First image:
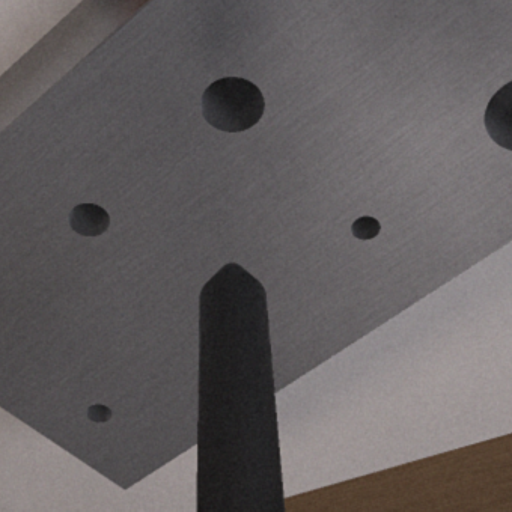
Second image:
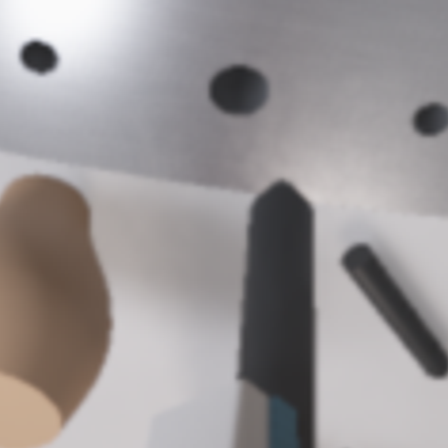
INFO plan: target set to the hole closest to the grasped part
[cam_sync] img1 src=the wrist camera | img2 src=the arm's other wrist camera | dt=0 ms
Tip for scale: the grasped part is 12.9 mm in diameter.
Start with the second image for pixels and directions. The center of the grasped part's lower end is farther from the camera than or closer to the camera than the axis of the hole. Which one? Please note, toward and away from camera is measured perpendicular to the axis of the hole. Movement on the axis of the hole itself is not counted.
Closer
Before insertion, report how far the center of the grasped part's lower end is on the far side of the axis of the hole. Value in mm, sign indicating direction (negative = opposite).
-6.7
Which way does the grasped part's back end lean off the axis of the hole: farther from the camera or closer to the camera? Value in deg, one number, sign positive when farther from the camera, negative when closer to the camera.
0.1
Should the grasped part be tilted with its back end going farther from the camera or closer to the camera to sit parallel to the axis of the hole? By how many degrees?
Closer, 0.1°
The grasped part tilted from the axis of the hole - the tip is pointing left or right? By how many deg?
Right, 2.7°
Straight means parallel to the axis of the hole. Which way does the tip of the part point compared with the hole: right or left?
Right
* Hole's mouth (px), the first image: (232, 105)
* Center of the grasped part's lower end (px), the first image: (232, 272)
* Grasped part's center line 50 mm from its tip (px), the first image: (240, 492)
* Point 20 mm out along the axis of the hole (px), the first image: (232, 151)
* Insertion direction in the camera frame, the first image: [0.00, -0.46, 0.89]
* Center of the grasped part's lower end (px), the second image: (282, 188)
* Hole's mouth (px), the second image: (239, 91)
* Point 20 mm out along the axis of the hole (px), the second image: (238, 138)
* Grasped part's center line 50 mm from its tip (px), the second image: (276, 385)
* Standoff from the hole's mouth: 46.0 mm
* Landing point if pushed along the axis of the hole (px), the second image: (276, 67)
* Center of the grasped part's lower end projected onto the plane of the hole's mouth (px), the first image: (232, 145)
